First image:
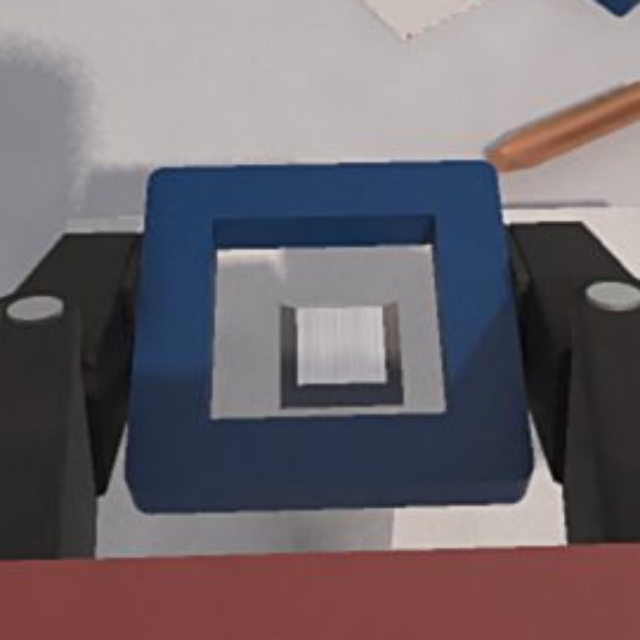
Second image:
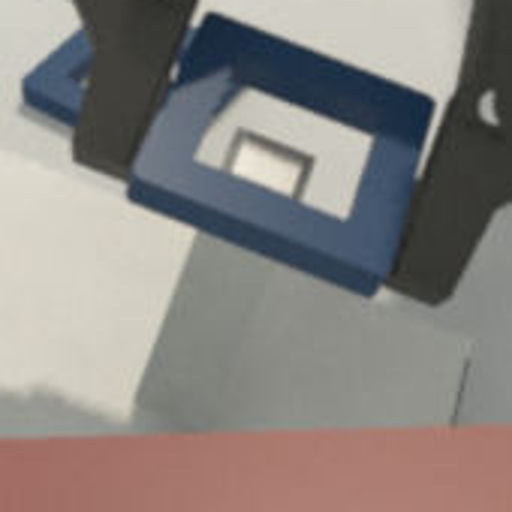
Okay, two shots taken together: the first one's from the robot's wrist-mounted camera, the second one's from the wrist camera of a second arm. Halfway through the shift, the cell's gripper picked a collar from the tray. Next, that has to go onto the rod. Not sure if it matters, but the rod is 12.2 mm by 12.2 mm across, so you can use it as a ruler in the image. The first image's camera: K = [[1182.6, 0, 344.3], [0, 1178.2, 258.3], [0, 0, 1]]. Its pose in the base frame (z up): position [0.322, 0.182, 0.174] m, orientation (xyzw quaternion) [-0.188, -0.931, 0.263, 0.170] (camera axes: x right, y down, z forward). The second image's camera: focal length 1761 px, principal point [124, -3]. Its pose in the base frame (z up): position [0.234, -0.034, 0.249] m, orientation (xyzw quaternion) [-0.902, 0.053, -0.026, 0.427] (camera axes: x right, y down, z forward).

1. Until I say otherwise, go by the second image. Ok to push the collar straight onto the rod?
Yes. It's lined up and straight, so push it straight on.
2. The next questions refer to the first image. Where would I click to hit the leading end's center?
[326, 339]
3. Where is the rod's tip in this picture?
[340, 344]
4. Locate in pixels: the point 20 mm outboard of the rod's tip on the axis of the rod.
[340, 228]
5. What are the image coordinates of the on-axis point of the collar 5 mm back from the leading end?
[326, 313]
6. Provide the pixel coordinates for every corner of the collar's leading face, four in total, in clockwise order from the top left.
[155, 199], [490, 191], [529, 505], [131, 516]
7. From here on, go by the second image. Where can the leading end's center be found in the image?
[280, 160]
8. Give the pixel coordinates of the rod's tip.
[269, 161]
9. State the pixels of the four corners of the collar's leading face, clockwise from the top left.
[197, 33], [426, 123], [374, 303], [120, 200]
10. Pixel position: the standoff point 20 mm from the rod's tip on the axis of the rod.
[309, 64]
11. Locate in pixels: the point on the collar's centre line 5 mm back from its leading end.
[290, 137]
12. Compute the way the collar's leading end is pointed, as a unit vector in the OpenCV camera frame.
[-0.21, 0.71, 0.67]
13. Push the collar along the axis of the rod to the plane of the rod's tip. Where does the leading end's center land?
[278, 165]
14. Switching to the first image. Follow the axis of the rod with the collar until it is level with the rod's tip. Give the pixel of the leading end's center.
[326, 345]
